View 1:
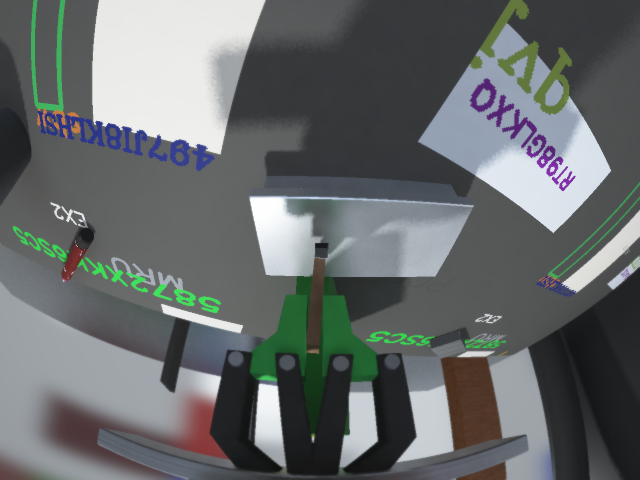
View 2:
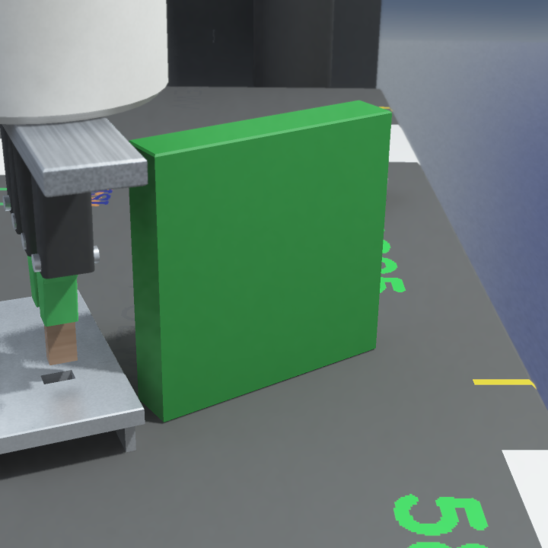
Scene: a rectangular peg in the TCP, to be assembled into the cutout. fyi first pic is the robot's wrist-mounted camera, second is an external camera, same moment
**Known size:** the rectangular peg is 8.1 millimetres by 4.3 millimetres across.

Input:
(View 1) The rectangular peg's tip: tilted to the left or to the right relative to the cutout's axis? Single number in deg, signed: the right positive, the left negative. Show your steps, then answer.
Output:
Tip at [319, 264]
30 mm back along its center line: [313, 336]
If it were straight, that would be at [319, 336]
The difference has a component of 5.6 px to the left
At about 3.03 px/mm, that's 5.6 / 3.03 = 1.8 mm
Its tail end leans asin(1.8 / 30) = 3° that way, so its tip points to the right
Answer: 3
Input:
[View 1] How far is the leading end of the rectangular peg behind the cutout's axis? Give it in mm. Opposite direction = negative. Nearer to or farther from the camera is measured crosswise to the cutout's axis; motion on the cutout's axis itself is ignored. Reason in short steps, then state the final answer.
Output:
View 1: tip at [319, 264], cutout at [321, 250]
View 2: tip at [62, 359], cutout at [58, 377]
Let g be the gap along the axis, d the offset away from view 1's camera, and s the offset to the right in view 1
s ≈ -0.7 mm
In view 1 it looks 5.6 mm out along the axis: 0.76 g + 0.65 d = 5.6
In view 2 it looks 1.6 mm across the axis (right is positive): 0.98 d - 0.18 s = 1.6
Solving: g = 6.1 mm, d = 1.5 mm
Answer: 1.5
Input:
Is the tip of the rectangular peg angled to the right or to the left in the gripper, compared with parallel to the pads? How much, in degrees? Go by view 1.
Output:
right, 3°
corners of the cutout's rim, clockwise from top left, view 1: [314, 242], [328, 243], [327, 257], [314, 257]
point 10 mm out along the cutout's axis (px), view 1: [321, 270]
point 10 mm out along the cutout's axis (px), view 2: [55, 347]
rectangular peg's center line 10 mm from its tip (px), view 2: [60, 329]
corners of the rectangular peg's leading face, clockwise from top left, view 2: [46, 357], [74, 352], [77, 360], [49, 365]
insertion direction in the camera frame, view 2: [-0.02, 0.91, 0.42]
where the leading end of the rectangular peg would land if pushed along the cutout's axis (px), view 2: [63, 377]
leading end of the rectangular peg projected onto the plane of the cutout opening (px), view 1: [319, 252]
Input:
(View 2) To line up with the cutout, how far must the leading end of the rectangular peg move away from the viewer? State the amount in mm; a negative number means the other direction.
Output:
0.4
